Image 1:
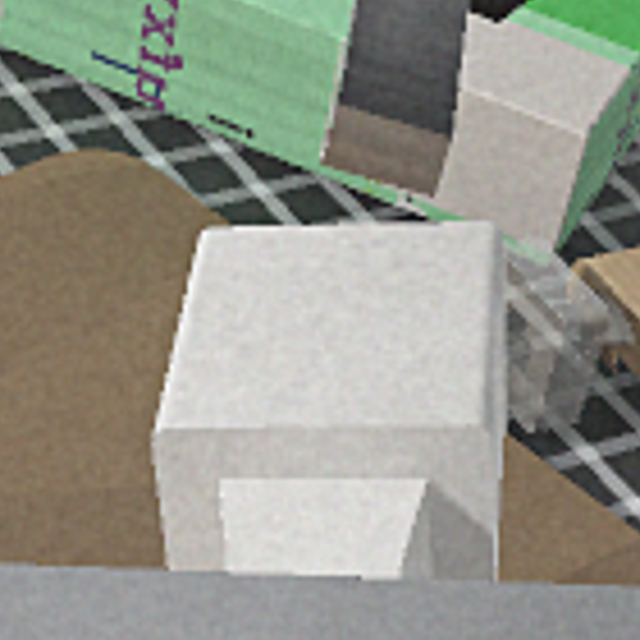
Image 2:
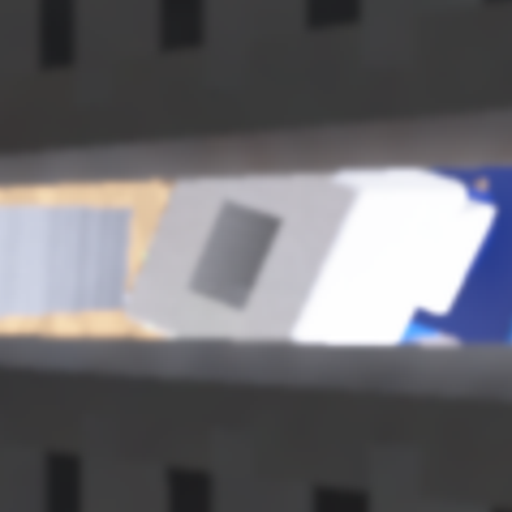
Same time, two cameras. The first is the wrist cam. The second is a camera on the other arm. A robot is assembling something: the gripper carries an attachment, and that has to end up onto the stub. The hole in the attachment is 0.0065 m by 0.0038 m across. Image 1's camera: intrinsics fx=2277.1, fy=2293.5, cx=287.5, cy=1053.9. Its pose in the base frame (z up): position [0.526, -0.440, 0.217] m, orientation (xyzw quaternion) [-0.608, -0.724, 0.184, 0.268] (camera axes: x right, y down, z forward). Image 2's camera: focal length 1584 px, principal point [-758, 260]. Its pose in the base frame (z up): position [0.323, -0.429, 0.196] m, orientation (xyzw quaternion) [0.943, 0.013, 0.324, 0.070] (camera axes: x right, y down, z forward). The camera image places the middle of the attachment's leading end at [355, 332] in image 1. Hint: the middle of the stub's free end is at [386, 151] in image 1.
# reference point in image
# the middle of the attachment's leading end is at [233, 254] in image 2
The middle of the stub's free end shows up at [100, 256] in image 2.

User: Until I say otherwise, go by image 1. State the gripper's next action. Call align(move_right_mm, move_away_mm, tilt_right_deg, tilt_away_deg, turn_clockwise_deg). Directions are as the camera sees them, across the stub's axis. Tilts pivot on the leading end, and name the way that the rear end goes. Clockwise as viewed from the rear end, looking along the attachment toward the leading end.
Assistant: align(0.1, -0.2, -1, 0, 18)

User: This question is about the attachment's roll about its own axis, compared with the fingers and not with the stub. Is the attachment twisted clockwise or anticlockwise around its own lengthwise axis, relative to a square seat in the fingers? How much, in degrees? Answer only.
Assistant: anticlockwise, 3°

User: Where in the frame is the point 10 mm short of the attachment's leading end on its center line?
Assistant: [338, 458]

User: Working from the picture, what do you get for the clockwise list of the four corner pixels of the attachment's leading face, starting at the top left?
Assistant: [197, 224], [504, 217], [504, 434], [220, 437]

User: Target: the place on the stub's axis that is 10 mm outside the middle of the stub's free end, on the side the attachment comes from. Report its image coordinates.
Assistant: [370, 253]

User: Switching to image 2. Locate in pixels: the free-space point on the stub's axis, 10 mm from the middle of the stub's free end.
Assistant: [184, 255]

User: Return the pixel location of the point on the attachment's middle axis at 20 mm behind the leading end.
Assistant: [367, 248]

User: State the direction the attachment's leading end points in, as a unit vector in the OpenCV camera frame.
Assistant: [-0.83, 0.02, -0.56]

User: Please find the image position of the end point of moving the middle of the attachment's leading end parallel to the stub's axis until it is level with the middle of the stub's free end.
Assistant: [97, 257]

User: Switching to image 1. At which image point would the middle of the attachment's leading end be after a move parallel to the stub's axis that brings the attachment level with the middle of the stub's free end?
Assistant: [384, 154]
